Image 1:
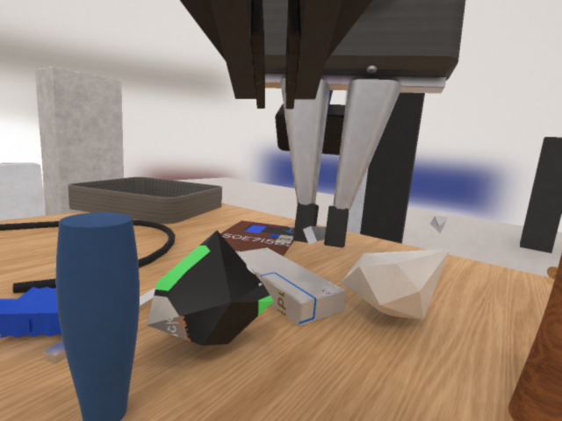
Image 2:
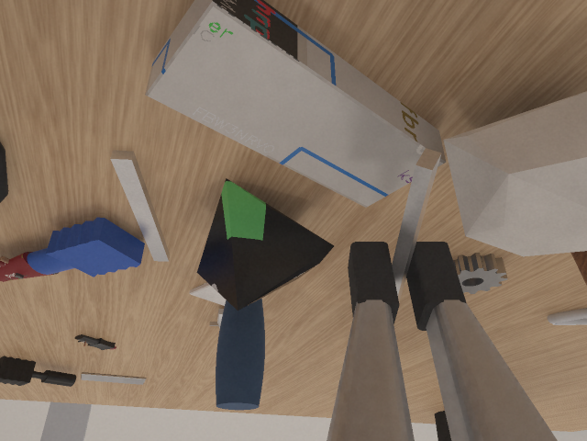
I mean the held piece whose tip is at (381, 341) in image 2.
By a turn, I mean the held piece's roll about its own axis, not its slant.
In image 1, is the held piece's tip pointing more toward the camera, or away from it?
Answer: Toward

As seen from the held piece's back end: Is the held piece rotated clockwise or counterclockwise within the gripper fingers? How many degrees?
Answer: Clockwise, 29 deg

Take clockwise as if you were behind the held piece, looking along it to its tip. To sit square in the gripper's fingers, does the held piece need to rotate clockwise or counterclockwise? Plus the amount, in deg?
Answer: Counterclockwise, 29 deg
